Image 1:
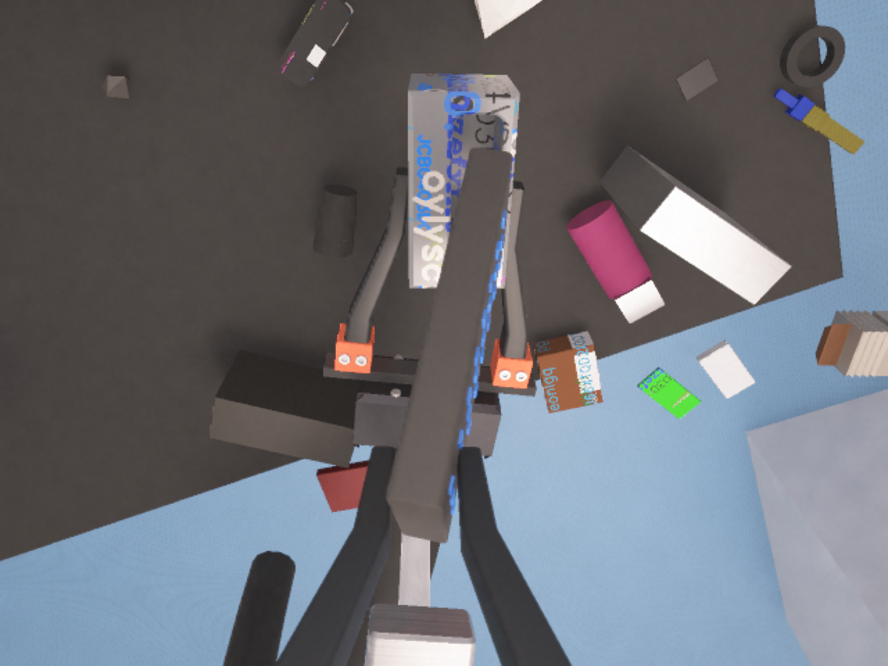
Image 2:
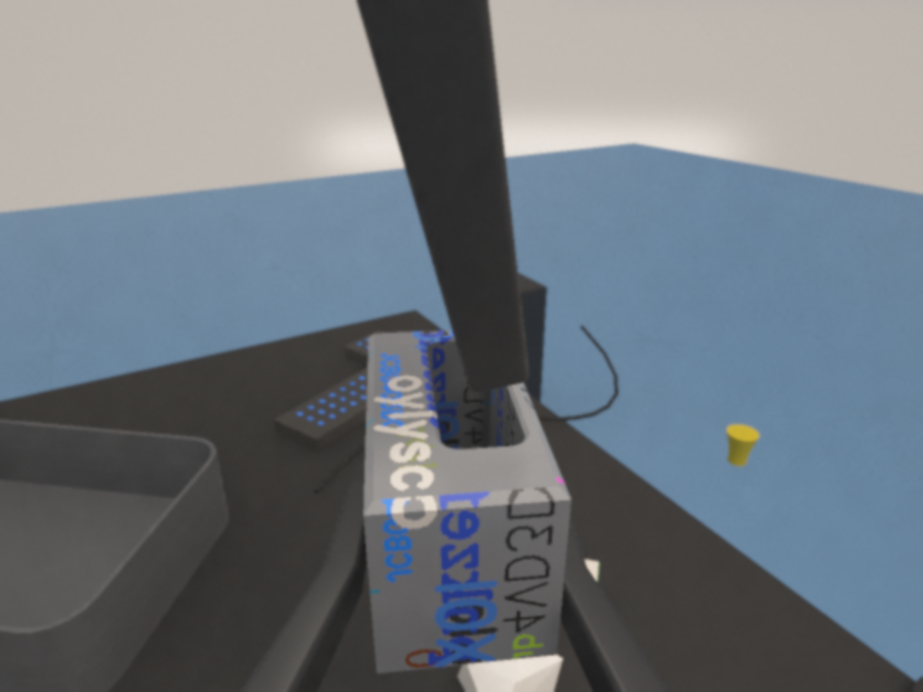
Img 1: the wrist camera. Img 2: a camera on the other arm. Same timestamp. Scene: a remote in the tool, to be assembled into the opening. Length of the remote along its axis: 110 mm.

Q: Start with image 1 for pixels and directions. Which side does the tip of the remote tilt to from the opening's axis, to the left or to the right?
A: right

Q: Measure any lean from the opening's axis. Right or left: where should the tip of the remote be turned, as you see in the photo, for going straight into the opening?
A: left

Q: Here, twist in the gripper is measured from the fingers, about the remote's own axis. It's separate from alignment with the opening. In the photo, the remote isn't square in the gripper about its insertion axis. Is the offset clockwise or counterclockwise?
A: Counterclockwise

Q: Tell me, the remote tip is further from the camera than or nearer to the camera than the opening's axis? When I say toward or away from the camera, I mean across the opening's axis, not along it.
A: nearer

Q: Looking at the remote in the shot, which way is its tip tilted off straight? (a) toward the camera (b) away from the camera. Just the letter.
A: a

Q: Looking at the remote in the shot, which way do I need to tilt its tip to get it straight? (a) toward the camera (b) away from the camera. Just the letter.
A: b

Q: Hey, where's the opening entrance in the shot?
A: (475, 187)

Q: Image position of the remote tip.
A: (488, 199)

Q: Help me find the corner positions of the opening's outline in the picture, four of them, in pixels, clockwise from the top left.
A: (453, 114), (505, 115), (496, 253), (449, 252)

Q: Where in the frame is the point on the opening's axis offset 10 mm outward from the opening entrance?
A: (477, 196)

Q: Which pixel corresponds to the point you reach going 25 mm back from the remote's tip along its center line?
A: (476, 258)

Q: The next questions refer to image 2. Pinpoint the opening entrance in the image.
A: (469, 383)

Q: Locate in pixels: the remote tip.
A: (481, 300)

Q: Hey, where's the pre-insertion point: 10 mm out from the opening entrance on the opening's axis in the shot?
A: (470, 347)

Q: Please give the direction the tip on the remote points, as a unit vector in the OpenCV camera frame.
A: [0.15, 0.51, 0.85]

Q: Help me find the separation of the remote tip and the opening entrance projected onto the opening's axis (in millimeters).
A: 21.0

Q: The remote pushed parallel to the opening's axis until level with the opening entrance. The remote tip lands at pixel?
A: (480, 378)

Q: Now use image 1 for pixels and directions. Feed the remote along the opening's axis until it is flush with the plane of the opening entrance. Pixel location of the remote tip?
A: (484, 181)

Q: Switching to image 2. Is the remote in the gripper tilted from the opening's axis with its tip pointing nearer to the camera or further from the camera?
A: further

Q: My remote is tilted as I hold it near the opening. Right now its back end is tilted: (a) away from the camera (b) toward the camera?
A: b
